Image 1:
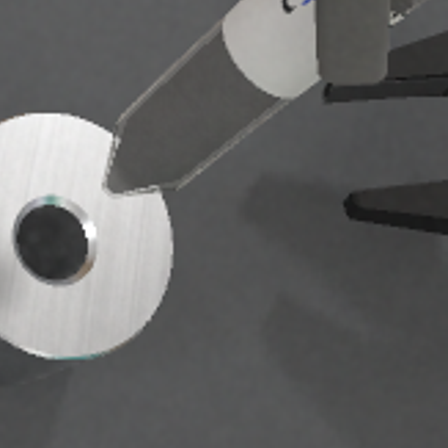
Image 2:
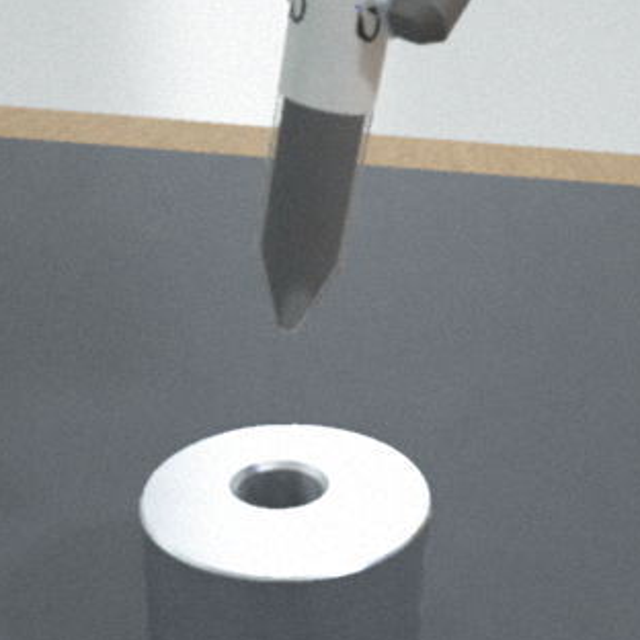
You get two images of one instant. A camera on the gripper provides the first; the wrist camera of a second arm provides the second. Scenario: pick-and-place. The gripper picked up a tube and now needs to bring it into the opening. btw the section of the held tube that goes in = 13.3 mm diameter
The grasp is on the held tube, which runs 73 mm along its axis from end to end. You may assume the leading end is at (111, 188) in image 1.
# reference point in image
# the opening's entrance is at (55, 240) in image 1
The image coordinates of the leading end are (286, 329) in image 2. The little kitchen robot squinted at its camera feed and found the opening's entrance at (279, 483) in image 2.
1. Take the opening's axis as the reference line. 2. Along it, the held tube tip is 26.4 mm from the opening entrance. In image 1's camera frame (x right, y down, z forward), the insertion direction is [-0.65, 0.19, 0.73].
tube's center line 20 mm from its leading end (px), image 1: (188, 118)
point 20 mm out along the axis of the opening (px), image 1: (104, 205)
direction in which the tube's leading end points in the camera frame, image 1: [-0.69, 0.35, 0.64]
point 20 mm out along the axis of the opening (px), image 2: (280, 371)
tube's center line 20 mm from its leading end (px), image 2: (307, 208)
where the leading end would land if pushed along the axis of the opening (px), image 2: (285, 477)
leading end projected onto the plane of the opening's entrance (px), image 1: (45, 237)
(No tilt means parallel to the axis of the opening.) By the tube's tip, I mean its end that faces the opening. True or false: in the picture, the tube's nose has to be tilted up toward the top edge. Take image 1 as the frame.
True
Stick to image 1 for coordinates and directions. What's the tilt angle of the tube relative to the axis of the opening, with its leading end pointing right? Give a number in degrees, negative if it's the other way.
-3
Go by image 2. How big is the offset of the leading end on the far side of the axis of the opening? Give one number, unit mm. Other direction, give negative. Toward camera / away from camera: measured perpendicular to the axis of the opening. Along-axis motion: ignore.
1.9
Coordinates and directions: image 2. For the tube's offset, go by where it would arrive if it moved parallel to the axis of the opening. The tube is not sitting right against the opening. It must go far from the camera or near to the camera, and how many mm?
Near to the camera, by 1.9 mm.
